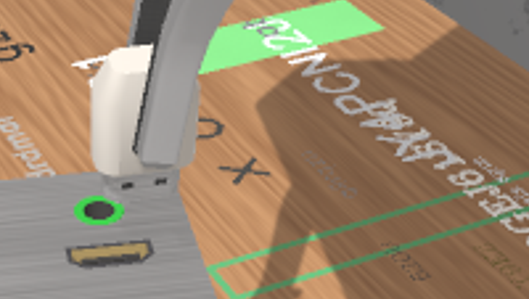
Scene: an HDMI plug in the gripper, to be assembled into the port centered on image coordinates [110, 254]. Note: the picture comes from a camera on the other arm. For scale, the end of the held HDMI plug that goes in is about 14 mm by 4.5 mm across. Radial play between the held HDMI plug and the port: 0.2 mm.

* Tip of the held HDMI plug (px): (140, 192)
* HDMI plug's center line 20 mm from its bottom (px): (144, 107)
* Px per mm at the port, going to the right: 5.3
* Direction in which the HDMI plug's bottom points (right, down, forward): [0.01, 0.74, 0.67]
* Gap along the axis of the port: 12.0 mm
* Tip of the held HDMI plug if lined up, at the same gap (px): (110, 202)
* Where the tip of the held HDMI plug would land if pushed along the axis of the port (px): (140, 244)
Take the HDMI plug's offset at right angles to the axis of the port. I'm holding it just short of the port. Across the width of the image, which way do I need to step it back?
To the left.
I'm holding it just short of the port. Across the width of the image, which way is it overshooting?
To the right.
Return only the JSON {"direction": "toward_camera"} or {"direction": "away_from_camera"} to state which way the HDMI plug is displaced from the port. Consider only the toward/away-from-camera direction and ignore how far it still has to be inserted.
{"direction": "away_from_camera"}
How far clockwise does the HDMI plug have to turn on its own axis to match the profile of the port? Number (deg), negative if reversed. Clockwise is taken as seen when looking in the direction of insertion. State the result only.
3.0
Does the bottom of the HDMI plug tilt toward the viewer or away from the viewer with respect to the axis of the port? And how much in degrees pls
7.5° away
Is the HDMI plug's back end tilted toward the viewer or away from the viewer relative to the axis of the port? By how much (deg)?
7.5° toward
